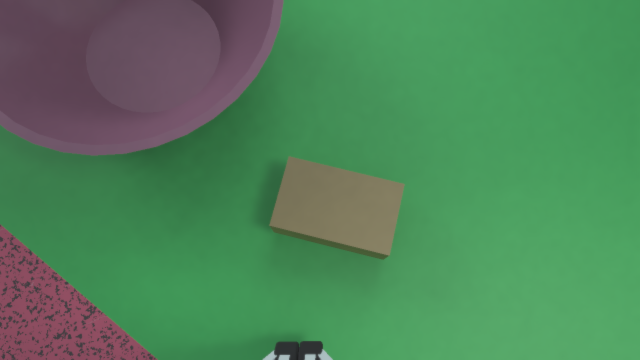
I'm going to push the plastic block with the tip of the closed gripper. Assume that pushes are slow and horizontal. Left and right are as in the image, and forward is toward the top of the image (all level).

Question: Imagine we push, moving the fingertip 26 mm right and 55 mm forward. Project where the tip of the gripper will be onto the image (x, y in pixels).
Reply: (370, 200)

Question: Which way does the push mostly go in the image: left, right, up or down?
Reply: up

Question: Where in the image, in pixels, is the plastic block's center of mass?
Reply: (336, 209)

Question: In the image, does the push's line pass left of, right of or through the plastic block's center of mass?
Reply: Right of it

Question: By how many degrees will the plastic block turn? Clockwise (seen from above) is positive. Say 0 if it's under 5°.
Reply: -38
